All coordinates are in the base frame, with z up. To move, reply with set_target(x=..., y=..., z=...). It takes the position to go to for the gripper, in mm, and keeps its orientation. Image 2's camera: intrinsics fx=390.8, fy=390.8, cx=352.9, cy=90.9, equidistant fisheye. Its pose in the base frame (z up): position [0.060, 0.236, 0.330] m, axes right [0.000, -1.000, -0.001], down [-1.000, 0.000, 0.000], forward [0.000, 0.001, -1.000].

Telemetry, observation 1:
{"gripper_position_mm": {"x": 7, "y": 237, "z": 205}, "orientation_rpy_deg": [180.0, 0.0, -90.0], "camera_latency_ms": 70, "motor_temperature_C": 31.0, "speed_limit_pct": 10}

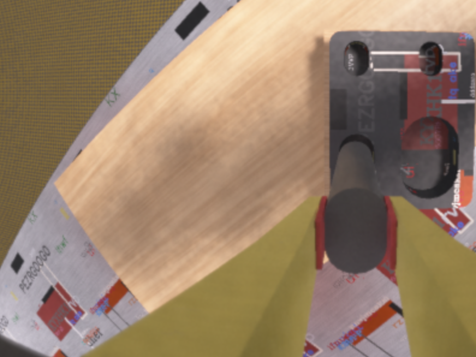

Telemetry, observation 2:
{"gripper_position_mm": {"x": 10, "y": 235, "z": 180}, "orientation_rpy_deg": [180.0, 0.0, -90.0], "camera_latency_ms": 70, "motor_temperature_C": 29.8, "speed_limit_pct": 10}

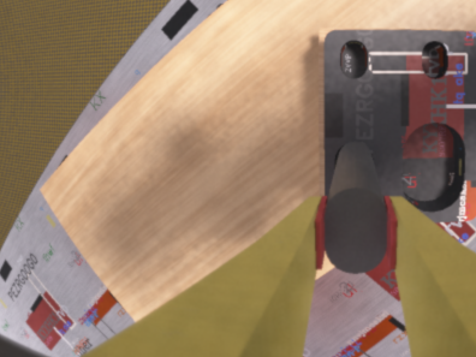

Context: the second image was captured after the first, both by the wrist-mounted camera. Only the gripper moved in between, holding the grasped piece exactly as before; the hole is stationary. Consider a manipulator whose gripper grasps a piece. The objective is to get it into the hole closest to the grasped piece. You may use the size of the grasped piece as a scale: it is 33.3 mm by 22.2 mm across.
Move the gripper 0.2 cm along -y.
set_target(x=10, y=233, z=180)
